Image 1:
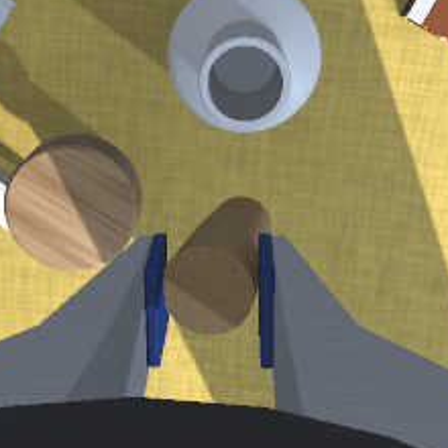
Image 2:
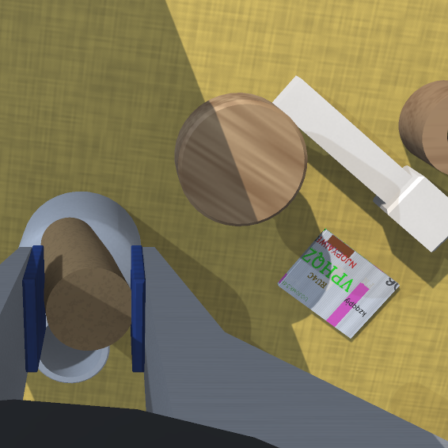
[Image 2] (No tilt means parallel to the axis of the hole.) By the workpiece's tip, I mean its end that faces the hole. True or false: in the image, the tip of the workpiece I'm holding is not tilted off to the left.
False
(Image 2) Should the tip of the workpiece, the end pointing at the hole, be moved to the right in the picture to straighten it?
Yes
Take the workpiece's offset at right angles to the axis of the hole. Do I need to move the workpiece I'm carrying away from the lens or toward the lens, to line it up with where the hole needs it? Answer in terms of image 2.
I need to move it away from the lens.
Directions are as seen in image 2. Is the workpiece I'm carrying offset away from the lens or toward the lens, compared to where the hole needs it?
It's offset toward the lens.
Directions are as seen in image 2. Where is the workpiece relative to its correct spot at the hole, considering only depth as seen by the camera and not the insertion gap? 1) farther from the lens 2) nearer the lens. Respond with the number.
2
